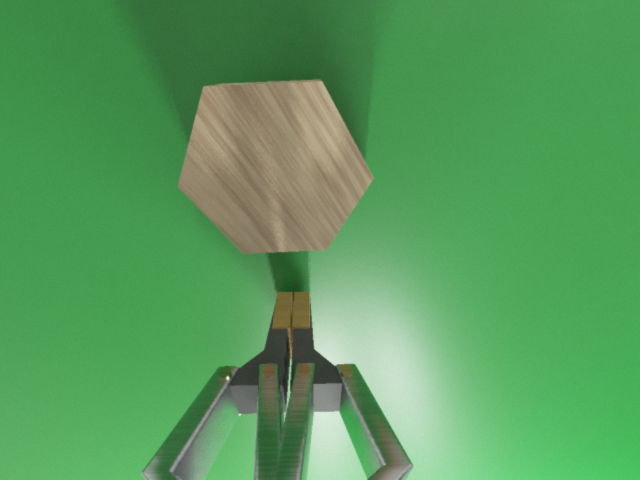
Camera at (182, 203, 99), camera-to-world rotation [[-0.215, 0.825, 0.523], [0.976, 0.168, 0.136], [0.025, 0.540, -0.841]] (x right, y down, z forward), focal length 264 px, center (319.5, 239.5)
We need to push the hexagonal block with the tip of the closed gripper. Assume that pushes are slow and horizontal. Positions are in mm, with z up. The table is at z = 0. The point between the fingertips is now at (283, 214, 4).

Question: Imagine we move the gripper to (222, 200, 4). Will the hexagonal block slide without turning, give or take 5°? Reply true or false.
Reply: true
